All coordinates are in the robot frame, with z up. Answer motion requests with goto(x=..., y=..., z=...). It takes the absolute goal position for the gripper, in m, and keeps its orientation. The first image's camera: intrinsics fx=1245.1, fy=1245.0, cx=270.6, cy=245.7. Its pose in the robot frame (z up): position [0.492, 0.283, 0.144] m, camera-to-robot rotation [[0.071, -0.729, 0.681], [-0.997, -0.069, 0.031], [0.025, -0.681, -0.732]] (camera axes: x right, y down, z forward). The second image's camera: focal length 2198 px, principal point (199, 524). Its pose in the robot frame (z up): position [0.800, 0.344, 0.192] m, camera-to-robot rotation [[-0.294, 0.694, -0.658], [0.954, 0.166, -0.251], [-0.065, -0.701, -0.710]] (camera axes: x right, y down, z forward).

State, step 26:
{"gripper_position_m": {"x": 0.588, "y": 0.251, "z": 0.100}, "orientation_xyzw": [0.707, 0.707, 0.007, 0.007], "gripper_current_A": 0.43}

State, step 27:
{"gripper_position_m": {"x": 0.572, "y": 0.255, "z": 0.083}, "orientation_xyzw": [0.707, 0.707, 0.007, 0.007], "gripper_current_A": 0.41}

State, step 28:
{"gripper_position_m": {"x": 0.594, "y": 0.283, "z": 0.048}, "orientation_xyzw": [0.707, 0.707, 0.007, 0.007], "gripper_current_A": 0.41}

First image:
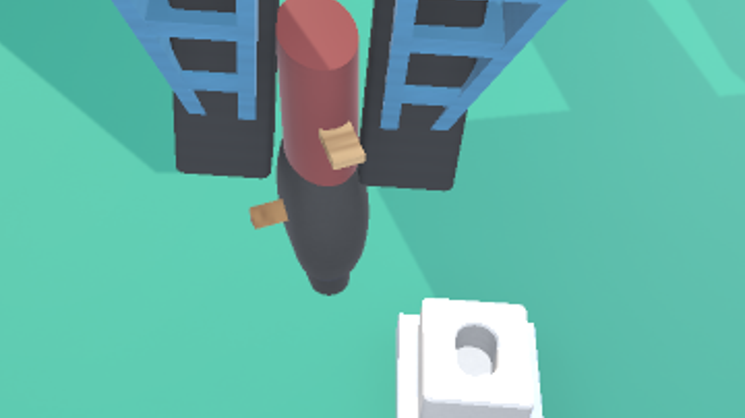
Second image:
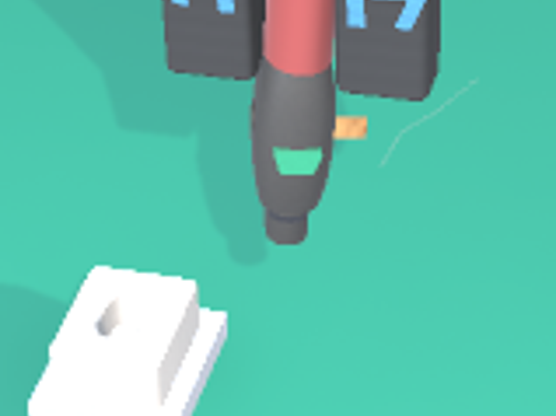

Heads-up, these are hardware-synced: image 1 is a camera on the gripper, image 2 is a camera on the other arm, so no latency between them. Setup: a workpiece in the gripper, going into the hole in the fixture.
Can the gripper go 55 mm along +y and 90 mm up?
goto(x=0.594, y=0.338, z=0.138)
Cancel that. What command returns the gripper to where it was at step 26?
goto(x=0.588, y=0.251, z=0.100)
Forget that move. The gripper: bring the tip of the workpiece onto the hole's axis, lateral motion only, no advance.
goto(x=0.596, y=0.261, z=0.048)
